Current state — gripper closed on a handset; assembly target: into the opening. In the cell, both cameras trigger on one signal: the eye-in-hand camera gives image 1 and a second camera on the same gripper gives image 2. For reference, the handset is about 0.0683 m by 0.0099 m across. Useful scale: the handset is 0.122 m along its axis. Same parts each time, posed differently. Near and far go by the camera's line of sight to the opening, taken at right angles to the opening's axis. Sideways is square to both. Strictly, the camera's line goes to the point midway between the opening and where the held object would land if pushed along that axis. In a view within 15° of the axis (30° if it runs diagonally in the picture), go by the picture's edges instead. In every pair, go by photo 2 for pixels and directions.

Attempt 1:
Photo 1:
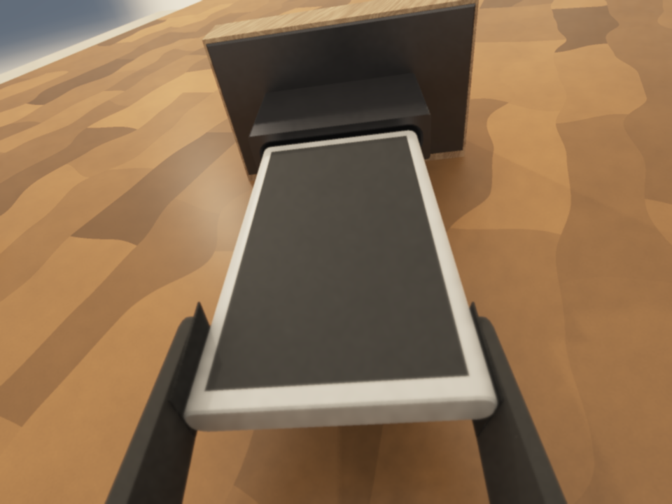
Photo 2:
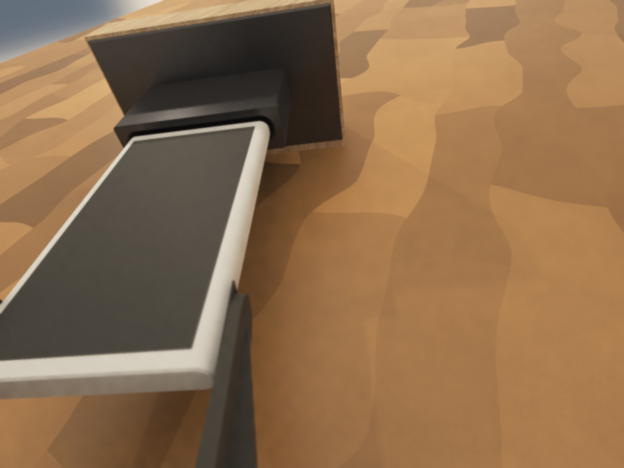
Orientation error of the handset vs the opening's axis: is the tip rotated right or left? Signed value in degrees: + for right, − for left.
0

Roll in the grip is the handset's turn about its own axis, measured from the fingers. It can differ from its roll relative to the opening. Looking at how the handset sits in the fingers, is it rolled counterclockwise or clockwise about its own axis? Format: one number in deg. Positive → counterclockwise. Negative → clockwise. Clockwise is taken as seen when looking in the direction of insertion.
8

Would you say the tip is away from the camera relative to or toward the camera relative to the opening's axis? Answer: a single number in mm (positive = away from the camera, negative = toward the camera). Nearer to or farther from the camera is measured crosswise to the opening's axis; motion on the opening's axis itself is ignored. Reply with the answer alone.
0.4

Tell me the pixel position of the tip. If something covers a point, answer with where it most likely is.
(199, 138)

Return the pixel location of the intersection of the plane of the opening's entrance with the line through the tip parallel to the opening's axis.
(199, 137)

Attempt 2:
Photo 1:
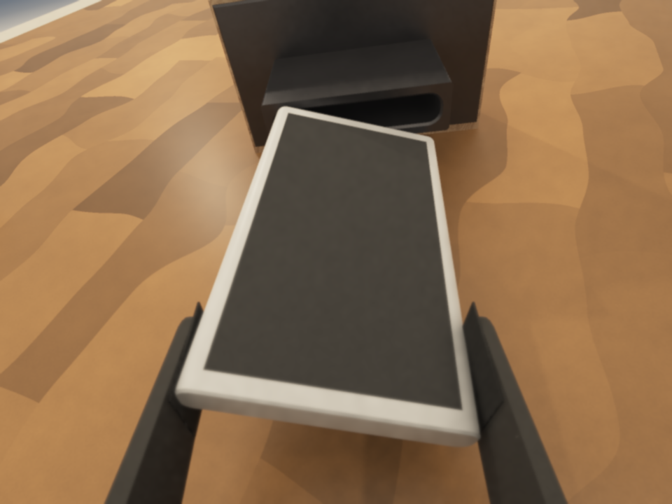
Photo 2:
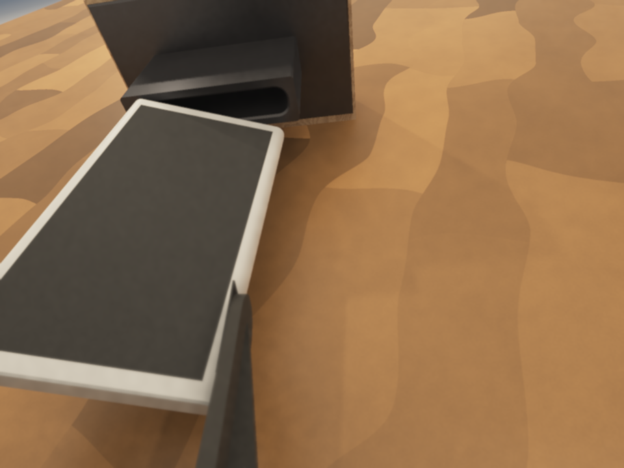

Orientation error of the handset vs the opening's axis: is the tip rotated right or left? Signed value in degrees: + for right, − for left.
3

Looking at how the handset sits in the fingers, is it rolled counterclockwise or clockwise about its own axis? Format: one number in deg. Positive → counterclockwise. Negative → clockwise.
-10

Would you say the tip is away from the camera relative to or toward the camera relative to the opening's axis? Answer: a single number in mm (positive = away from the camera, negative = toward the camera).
3.7

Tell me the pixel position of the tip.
(211, 122)

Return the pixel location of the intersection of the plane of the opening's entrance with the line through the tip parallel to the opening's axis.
(212, 117)

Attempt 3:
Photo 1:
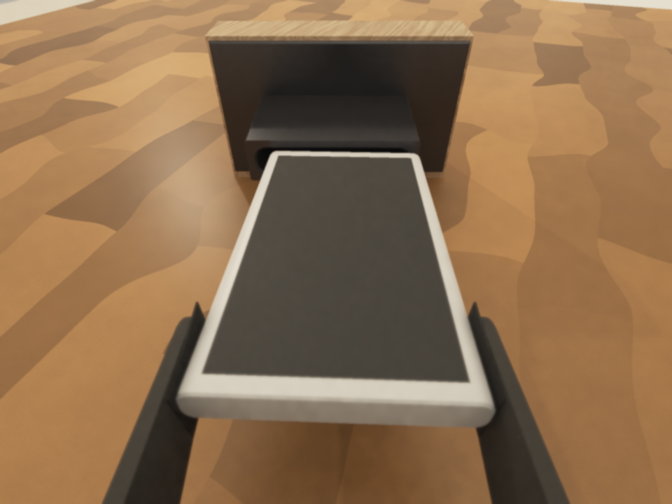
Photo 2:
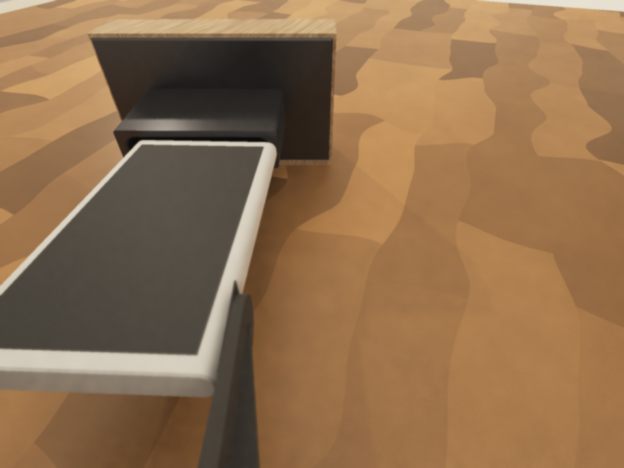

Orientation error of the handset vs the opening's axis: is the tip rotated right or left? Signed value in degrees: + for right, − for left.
4

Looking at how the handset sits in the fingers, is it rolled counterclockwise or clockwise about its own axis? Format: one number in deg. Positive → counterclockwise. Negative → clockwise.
0

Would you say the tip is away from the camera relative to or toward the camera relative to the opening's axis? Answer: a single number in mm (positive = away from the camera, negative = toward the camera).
-4.6

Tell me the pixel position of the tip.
(207, 150)

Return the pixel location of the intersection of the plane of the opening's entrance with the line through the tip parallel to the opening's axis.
(208, 146)
